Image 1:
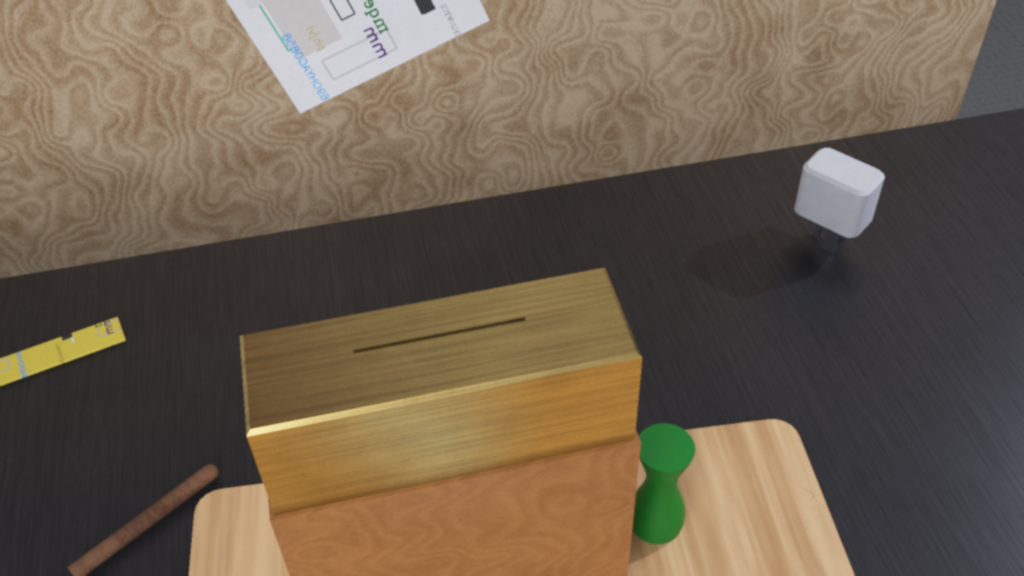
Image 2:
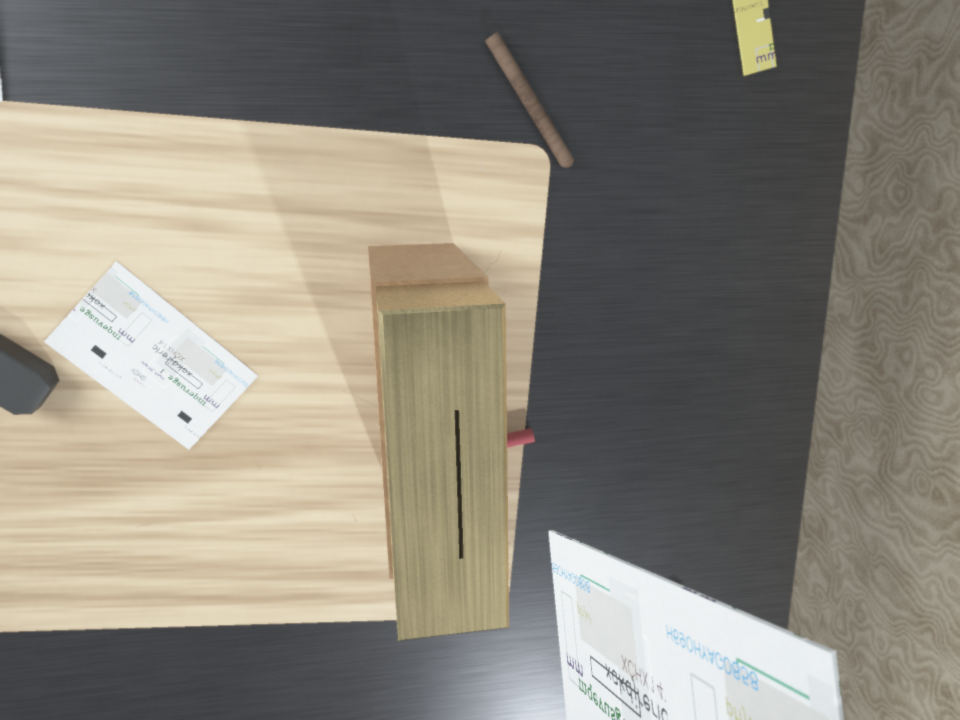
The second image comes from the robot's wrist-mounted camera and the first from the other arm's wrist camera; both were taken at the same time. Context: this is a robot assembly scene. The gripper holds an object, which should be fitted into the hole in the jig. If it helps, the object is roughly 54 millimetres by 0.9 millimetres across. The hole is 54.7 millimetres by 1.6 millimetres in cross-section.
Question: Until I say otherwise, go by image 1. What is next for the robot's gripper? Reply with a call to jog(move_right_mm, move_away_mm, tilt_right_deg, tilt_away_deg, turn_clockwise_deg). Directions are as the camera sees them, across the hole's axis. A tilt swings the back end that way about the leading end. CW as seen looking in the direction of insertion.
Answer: jog(3.8, -10.3, 20, -5, 0)
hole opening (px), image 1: [440, 335]
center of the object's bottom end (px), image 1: [393, 67]
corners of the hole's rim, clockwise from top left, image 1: [355, 349], [522, 317], [523, 321], [356, 353]
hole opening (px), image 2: [459, 486]
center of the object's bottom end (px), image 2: [562, 656]
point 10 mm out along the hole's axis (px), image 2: [463, 500]
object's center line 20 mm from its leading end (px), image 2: [600, 689]
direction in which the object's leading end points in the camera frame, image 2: [-0.25, 0.08, 0.96]
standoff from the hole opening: 92.6 mm
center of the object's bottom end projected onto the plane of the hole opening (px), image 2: [490, 476]
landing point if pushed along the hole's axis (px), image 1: [425, 312]
